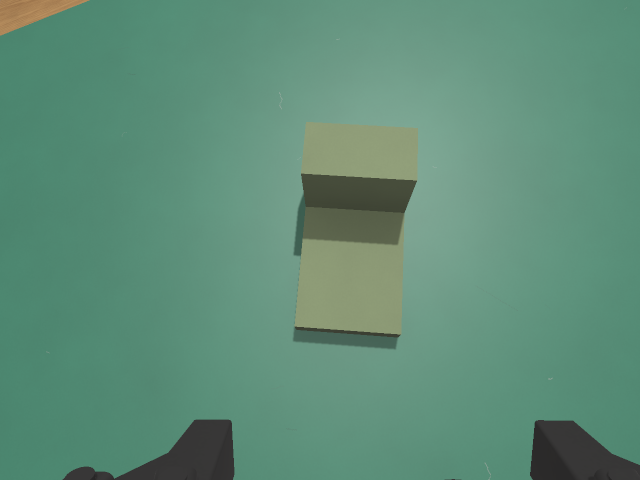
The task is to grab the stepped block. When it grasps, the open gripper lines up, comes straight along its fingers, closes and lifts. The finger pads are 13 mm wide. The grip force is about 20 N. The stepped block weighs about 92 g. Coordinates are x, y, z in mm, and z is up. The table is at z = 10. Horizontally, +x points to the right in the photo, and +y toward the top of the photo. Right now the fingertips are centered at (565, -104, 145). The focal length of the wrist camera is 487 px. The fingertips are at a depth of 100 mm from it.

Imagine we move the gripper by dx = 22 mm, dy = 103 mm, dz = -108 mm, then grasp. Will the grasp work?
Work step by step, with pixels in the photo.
Open fingertips: (333, 193) and (461, 192)
Their height above the table: 27 mm
Way in: a finger hits the stepped block at (332, 183).
Answer: No

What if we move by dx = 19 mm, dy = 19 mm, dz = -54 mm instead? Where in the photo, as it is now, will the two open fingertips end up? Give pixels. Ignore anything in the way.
(328, 368) and (519, 368)

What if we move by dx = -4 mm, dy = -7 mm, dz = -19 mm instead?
(228, 472) and (485, 473)

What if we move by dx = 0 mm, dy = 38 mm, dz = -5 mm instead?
(245, 272) and (503, 271)
